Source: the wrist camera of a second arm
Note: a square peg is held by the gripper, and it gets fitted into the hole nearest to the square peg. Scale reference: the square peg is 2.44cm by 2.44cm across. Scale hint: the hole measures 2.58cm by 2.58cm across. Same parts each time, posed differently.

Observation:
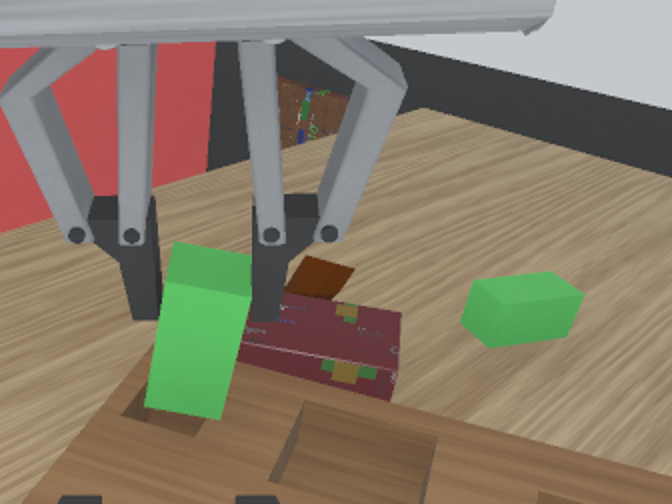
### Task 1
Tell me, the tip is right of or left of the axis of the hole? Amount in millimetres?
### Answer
4 mm right
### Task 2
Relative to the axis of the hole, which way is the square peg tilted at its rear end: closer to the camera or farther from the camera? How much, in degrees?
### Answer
2 degrees closer
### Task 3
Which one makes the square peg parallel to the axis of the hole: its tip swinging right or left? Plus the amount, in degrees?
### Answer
6 degrees right
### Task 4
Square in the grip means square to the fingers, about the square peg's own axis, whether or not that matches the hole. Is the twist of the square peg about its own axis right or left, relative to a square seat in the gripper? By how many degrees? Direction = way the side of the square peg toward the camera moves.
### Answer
0 degrees
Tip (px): [185, 389]
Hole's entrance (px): [172, 404]

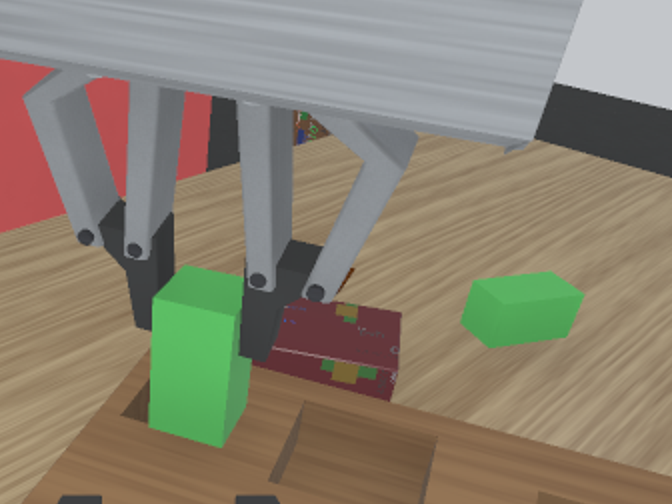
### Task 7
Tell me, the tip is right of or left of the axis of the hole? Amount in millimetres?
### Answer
9 mm right
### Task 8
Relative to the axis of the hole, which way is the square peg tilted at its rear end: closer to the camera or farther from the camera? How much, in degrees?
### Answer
2 degrees farther
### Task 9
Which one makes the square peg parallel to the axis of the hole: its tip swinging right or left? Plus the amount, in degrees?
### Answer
0 degrees
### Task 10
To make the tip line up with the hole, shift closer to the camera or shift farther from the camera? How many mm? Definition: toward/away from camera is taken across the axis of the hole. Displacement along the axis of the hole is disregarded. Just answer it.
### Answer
7 mm farther
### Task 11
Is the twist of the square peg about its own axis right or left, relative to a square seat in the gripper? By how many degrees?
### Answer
0 degrees
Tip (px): [198, 416]
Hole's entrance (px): [172, 404]

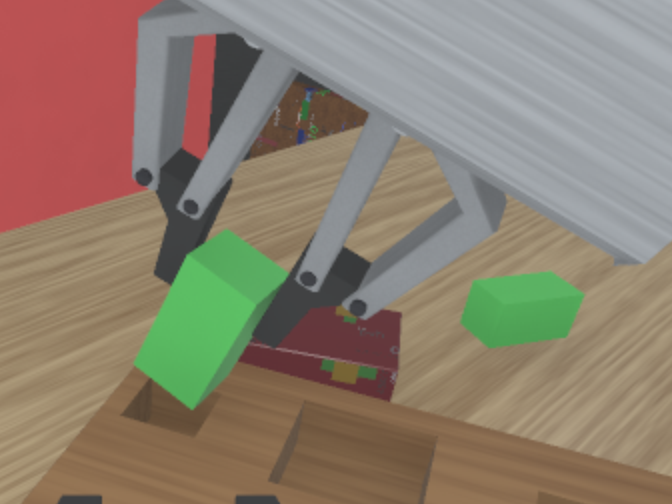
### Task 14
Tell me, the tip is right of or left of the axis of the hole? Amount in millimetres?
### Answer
2 mm right
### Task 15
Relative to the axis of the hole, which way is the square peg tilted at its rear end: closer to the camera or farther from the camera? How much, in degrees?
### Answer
8 degrees closer
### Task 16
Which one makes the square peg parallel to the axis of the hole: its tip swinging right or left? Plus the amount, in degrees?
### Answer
19 degrees right
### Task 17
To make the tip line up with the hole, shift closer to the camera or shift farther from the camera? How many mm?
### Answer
6 mm closer
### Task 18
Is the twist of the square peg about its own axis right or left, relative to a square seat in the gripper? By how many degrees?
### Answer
9 degrees left
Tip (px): [181, 370]
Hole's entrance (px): [172, 404]

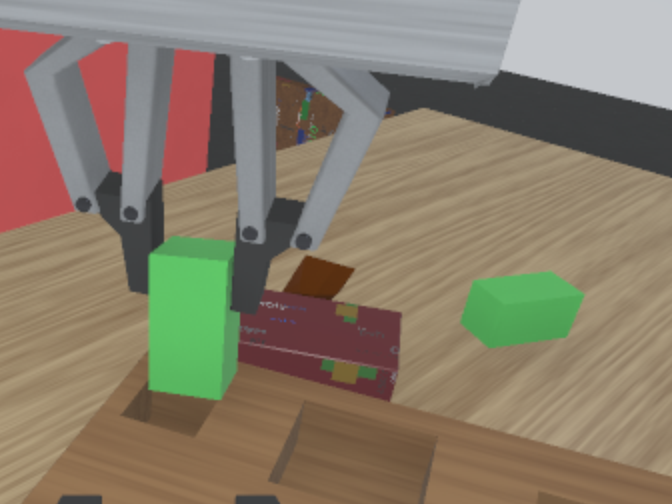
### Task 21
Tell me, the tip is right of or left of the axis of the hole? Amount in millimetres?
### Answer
7 mm right
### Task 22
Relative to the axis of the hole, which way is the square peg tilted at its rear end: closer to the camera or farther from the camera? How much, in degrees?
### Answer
11 degrees farther
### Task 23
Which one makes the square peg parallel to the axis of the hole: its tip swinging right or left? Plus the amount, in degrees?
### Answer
2 degrees left
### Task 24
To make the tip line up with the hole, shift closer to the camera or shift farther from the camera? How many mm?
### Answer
10 mm closer
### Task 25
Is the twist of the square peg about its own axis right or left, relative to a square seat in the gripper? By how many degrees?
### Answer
0 degrees
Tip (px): [193, 380]
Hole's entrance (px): [172, 404]

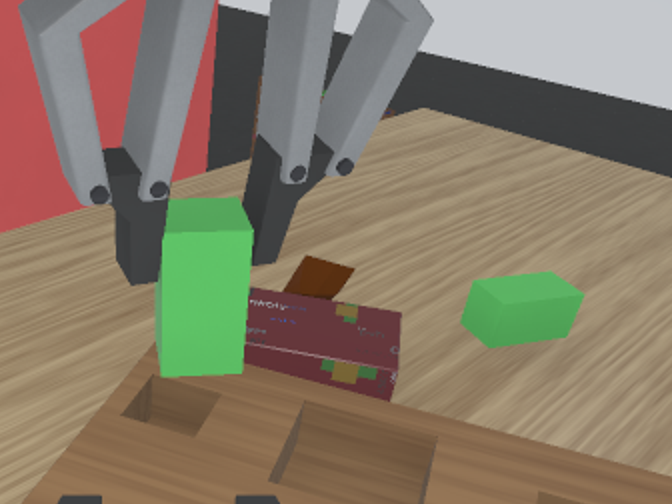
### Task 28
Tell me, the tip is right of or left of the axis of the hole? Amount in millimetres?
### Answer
7 mm right
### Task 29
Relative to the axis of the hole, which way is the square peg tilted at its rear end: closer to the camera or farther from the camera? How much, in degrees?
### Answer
1 degree farther
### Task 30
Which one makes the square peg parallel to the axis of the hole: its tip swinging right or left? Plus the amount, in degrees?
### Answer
2 degrees left
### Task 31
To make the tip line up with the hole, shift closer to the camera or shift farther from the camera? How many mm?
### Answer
2 mm farther
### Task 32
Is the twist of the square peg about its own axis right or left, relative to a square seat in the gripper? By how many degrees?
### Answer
18 degrees left
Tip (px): [196, 353]
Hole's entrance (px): [172, 404]

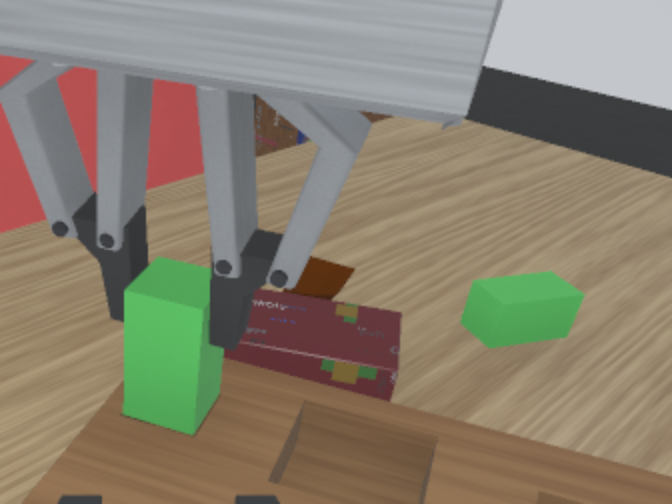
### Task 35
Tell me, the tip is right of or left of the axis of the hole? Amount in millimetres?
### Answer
0 mm
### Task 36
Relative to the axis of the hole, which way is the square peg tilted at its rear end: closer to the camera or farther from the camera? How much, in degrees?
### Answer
0 degrees
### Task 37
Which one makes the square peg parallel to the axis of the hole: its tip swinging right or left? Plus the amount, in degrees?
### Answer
0 degrees
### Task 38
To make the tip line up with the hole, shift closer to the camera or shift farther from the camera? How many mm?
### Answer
0 mm
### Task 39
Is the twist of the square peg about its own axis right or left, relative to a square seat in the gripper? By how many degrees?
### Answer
0 degrees
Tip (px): [172, 404]
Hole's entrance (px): [172, 404]

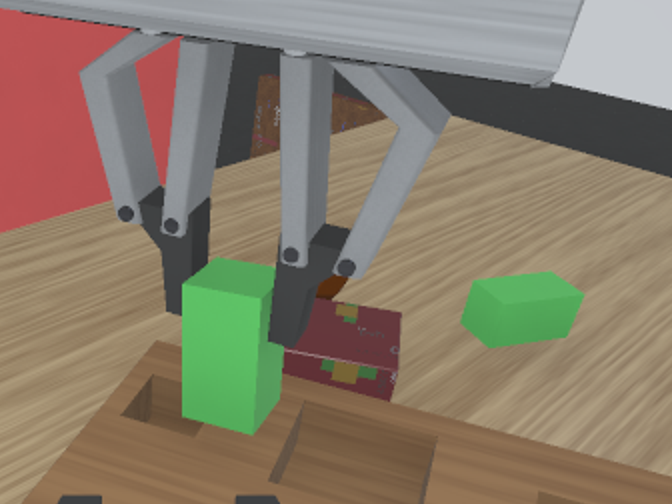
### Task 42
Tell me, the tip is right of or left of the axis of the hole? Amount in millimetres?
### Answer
20 mm right
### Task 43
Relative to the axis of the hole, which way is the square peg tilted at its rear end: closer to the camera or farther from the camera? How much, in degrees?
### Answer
6 degrees farther
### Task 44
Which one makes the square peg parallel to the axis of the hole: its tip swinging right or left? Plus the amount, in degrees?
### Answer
3 degrees left
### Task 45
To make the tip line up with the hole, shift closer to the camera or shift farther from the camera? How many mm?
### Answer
2 mm farther
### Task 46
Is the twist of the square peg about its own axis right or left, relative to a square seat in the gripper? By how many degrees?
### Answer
0 degrees
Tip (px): [231, 407]
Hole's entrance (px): [172, 404]

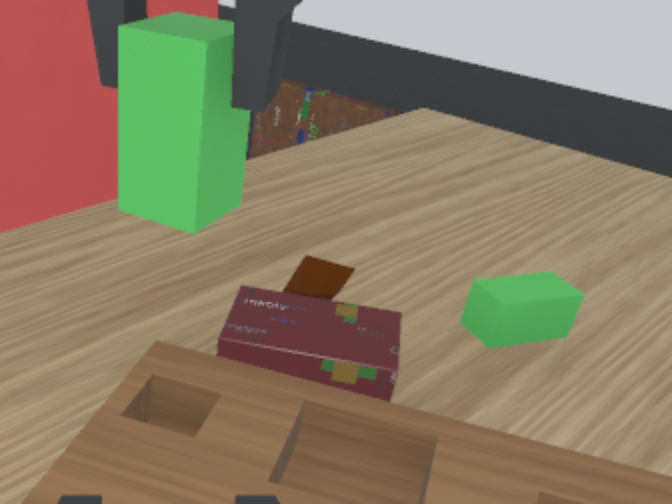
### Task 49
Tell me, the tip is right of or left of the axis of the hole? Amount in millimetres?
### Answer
1 mm left
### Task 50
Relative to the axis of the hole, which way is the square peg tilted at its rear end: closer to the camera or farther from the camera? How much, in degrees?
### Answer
0 degrees
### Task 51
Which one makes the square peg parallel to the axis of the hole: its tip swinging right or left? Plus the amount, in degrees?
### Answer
0 degrees
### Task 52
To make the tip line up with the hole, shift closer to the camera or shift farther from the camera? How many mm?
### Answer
2 mm farther
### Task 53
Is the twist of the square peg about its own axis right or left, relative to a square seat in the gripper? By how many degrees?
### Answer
10 degrees left
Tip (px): [180, 207]
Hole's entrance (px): [172, 404]
